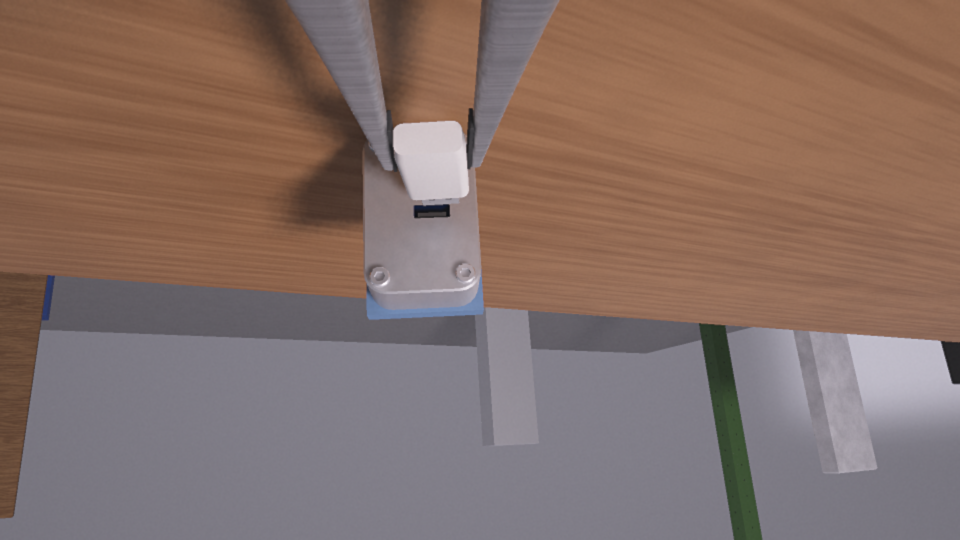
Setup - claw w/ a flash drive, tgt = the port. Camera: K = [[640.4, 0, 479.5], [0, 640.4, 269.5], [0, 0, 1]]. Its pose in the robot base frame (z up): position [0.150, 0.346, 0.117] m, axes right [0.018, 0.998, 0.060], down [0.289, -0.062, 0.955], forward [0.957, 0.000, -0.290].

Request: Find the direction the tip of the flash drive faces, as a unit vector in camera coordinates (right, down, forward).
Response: [0.01, 0.21, 0.98]
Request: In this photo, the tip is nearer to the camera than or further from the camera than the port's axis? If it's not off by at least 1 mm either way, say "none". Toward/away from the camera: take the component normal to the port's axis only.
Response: none
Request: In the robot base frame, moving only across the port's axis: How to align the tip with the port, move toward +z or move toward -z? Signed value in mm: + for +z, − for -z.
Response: +0.4
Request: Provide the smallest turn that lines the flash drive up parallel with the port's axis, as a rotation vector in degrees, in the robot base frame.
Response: [0, -4, -4]
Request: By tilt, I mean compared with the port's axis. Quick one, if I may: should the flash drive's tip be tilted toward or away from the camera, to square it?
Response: Toward
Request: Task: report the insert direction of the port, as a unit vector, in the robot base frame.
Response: [1.00, -0.07, 0.00]
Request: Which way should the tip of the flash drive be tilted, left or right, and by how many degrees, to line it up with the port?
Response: Left, 3.9 degrees
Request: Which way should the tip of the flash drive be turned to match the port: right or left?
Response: Left
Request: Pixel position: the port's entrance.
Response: (431, 211)
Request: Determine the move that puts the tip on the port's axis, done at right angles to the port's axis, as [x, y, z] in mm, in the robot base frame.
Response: [-0.2, -3.2, 0.4]
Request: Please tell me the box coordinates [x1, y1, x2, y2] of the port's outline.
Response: [413, 203, 450, 218]
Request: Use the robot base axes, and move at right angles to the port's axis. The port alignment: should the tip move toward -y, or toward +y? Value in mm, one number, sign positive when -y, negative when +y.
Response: +3.2
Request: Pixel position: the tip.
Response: (440, 198)
